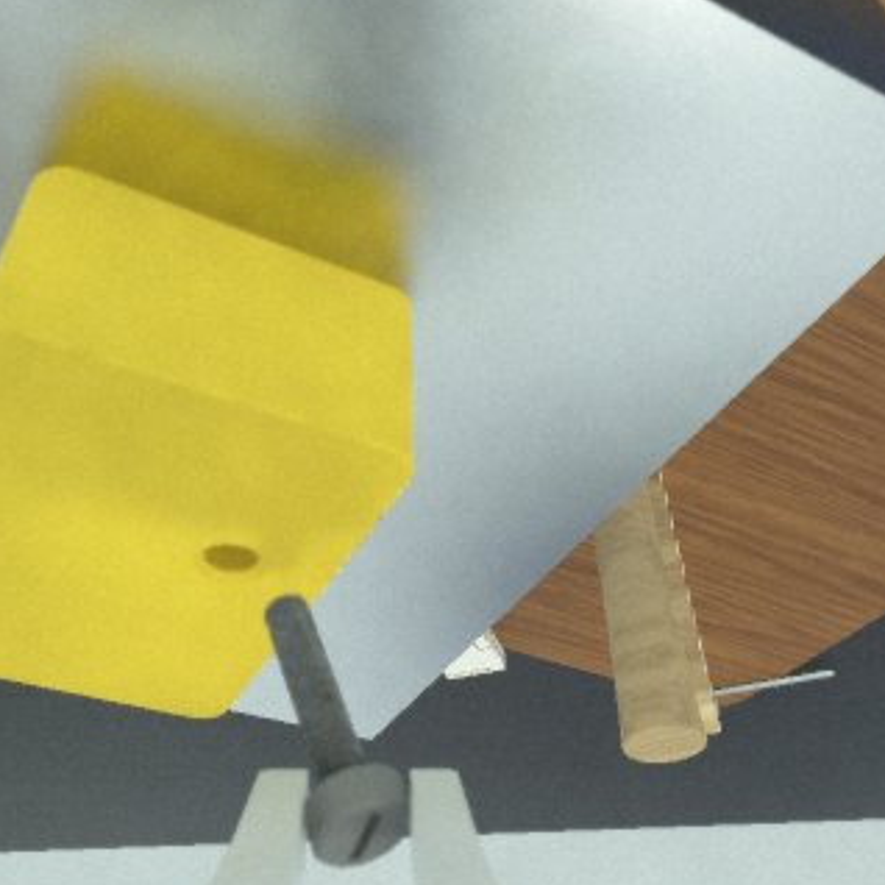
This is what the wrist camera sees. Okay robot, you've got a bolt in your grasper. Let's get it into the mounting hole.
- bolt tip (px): (285, 608)
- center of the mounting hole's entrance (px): (230, 565)
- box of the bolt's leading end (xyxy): [263, 592, 306, 624]
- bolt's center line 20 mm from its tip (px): (328, 732)
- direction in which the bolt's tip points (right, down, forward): [-0.35, -0.55, 0.76]
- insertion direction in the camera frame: [-0.01, -0.72, 0.70]
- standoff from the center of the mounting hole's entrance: 6.6 mm
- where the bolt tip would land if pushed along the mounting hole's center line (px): (288, 566)
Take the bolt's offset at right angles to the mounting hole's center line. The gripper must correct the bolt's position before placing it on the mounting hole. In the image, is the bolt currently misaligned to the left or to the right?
To the right
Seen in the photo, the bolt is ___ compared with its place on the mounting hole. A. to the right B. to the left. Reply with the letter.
A
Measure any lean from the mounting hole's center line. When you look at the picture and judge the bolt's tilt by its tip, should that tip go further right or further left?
The tip should go further right.
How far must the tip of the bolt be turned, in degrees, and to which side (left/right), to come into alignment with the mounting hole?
18 degrees, right
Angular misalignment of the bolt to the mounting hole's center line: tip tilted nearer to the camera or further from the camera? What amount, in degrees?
13° further
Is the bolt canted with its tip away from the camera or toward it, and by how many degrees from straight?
Tip away from the camera, 13°
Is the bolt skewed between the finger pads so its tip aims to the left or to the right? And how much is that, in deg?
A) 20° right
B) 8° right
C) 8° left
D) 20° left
D
